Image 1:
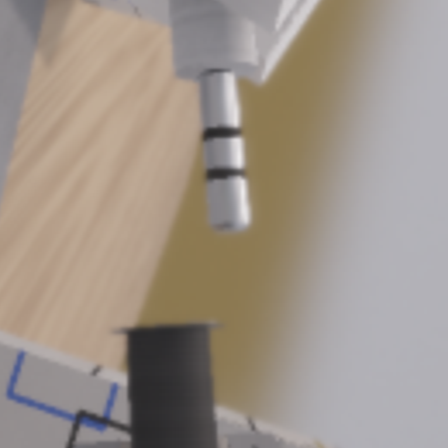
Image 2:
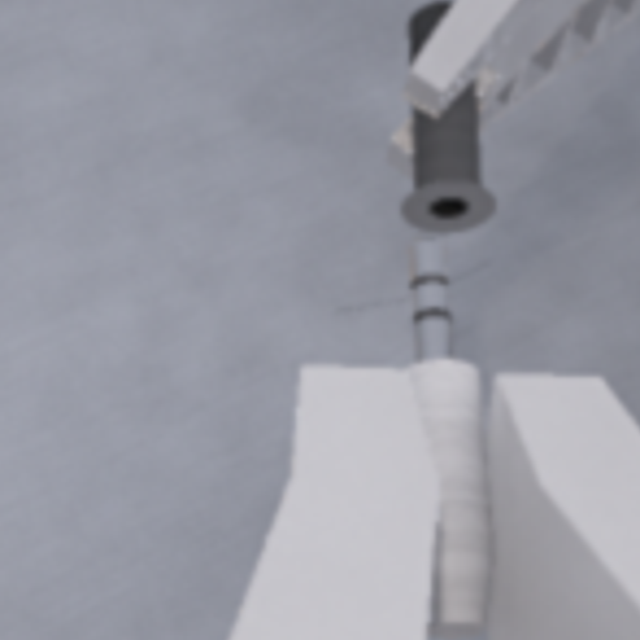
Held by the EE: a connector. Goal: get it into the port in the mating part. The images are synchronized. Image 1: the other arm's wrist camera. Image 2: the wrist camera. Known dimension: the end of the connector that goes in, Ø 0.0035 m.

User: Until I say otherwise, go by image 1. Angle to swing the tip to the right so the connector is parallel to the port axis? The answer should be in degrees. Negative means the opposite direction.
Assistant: -0.4
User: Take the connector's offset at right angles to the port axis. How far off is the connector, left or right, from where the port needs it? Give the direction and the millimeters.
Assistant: 5.9 mm right
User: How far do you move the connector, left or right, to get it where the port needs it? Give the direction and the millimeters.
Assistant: 5.9 mm left
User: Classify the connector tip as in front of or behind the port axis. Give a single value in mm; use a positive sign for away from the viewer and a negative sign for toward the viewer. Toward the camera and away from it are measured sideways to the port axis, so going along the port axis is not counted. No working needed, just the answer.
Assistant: +3.7
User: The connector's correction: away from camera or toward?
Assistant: Toward the camera.
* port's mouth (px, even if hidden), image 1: (167,329)
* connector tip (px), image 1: (230,231)
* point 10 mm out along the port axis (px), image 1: (159,202)
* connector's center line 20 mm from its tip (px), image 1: (209,8)
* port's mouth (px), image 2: (448,207)
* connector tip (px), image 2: (426,243)
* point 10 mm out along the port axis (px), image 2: (452,297)
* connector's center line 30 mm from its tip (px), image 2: (449,547)
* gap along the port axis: 7.8 mm
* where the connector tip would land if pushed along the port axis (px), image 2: (423,171)
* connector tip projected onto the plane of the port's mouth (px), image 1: (238,327)
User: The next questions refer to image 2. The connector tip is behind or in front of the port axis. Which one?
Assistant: in front
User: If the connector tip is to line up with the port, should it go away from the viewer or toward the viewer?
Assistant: away
